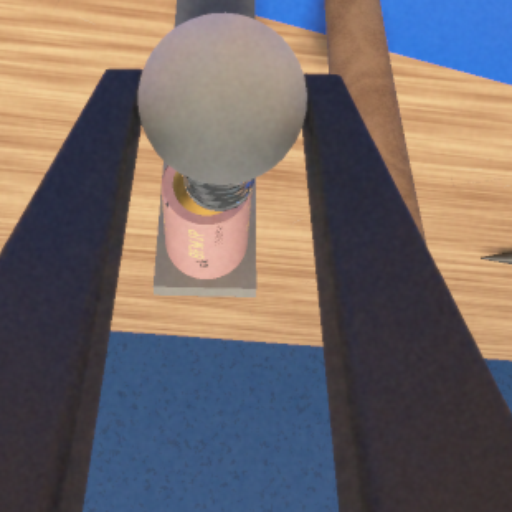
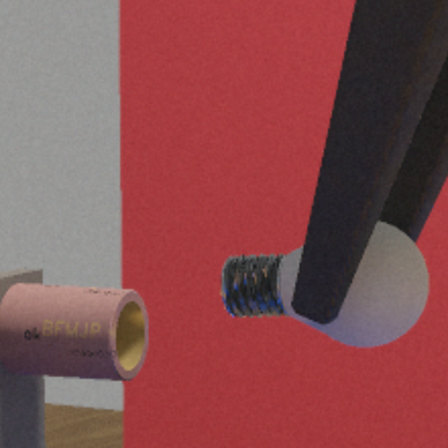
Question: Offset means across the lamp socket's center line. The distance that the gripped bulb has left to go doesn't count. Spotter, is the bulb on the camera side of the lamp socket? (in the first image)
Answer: Yes

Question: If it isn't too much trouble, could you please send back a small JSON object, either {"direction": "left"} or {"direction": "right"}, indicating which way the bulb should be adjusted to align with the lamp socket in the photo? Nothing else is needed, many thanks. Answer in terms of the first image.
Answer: {"direction": "left"}

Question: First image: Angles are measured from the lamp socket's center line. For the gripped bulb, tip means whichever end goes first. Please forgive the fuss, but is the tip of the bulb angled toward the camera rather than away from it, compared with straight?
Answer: No

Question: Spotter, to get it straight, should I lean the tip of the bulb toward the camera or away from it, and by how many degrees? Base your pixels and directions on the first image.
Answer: Toward the camera, 4°
